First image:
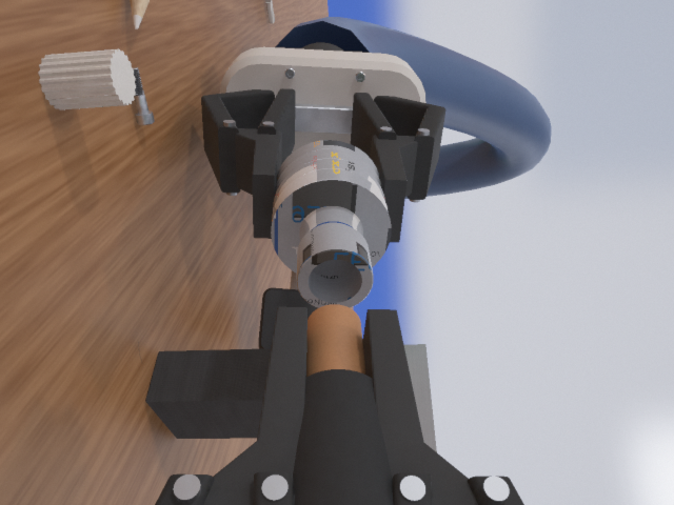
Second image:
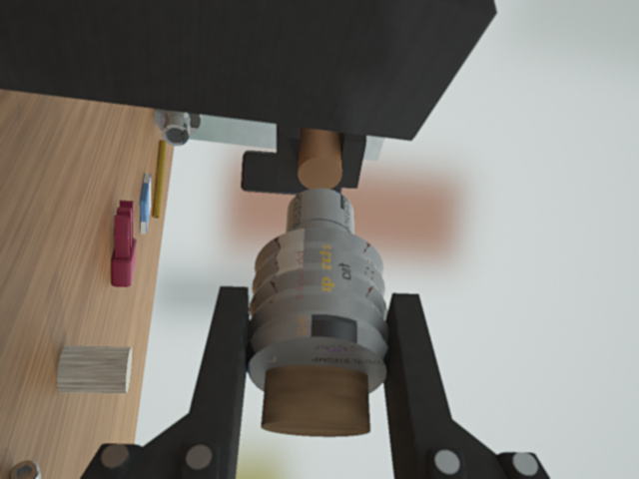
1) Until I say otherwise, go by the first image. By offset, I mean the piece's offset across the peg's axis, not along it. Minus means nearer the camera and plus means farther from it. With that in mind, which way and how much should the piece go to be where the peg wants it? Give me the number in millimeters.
+6 mm
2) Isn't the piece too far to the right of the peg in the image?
Yes
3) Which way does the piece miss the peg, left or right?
right
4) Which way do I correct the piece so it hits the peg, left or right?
left
